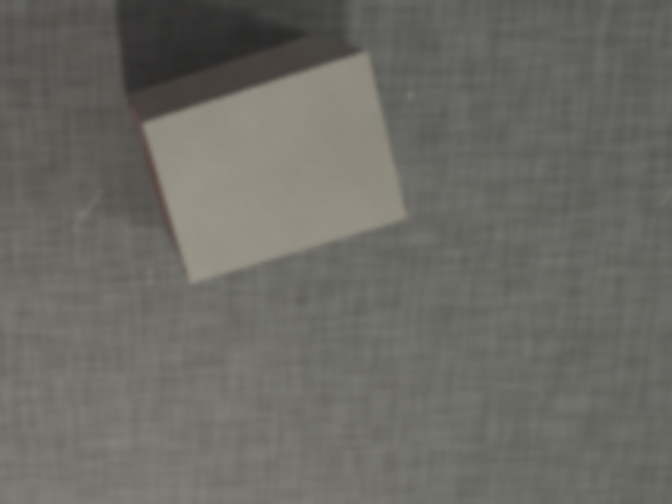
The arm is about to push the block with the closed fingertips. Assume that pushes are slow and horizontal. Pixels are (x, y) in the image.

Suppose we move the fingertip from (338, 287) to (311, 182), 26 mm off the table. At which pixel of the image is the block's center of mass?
(254, 152)

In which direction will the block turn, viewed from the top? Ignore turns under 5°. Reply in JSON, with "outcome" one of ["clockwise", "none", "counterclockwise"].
{"outcome": "counterclockwise"}
